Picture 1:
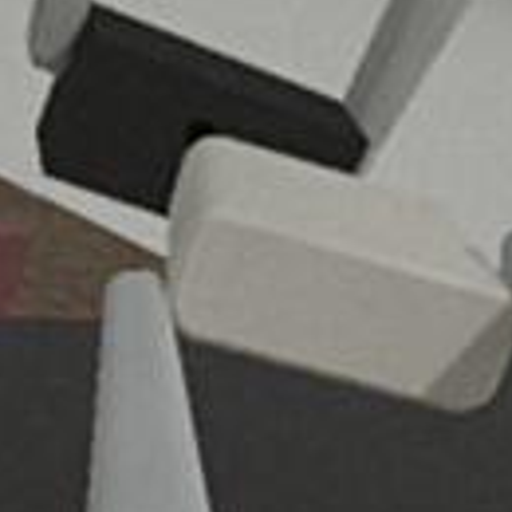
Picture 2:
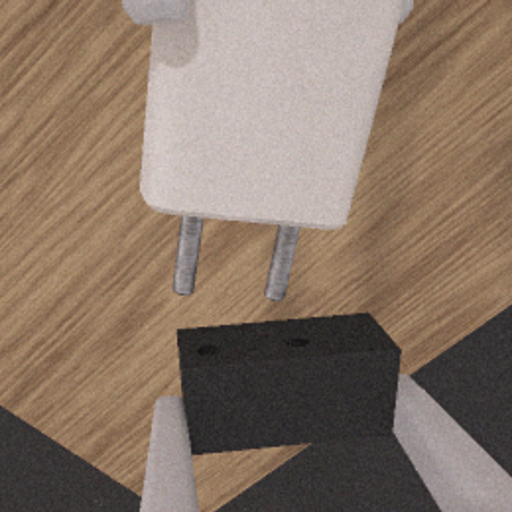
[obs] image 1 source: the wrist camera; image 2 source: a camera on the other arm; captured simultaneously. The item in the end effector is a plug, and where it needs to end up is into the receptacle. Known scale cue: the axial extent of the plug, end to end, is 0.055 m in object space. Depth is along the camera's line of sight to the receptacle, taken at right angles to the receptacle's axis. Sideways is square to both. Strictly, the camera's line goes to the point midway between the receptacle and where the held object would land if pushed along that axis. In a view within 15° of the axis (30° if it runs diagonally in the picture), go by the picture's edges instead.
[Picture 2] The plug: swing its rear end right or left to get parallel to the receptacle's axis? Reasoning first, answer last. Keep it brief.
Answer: Tip at (229, 295)
30 mm back along its center line: (257, 131)
If it were straight, that would be at (222, 127)
The difference has a component of 35.0 px right
At about 5.73 px/mm, that's 35.0 / 5.73 = 6.1 mm
Its rear end leans asin(6.1 / 30) = 12° that way, so its tip points left
So: Left
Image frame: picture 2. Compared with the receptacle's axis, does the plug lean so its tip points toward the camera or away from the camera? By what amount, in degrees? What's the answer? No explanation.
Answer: 3° away
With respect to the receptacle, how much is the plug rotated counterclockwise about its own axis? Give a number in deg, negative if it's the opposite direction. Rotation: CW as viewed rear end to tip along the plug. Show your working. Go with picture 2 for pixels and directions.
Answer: Across its tip, its midline runs from (172, 291) to (283, 298)
Matched to the receptacle, that would run from (171, 288) to (284, 301)
So it's rolled about 6° counterclockwise
So: 6
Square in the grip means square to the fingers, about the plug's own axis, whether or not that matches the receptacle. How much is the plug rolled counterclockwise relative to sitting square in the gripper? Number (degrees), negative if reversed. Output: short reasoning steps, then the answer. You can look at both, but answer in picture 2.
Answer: Across its tip, its midline runs from (172, 291) to (283, 298)
Square in the fingers, that would run from (180, 300) to (273, 289)
So it's rolled about 22° clockwise
So: -22
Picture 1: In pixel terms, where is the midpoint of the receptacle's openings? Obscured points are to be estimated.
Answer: (258, 157)
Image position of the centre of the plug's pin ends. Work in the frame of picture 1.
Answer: (304, 193)
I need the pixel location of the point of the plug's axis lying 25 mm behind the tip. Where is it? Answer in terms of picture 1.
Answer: (319, 240)
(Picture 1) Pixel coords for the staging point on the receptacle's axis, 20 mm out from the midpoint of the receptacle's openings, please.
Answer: (285, 209)
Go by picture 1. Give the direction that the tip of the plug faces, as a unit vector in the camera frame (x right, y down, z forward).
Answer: [-0.02, -0.43, 0.90]
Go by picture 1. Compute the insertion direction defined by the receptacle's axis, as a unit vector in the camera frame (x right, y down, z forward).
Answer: [-0.16, -0.55, 0.82]
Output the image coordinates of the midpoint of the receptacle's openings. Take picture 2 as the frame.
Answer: (253, 346)
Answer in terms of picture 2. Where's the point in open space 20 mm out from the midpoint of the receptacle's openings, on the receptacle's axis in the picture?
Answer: (251, 250)
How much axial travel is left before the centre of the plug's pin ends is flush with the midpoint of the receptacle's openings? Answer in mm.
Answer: 11.6 mm
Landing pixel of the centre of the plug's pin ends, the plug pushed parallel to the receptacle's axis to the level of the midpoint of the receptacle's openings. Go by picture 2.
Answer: (231, 349)
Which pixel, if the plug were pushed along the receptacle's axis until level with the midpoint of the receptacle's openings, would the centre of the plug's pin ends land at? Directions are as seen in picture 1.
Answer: (287, 164)
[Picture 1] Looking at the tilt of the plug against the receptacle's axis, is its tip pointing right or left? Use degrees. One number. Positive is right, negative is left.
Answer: 3
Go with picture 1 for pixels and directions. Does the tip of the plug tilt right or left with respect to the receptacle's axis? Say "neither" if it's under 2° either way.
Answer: Right
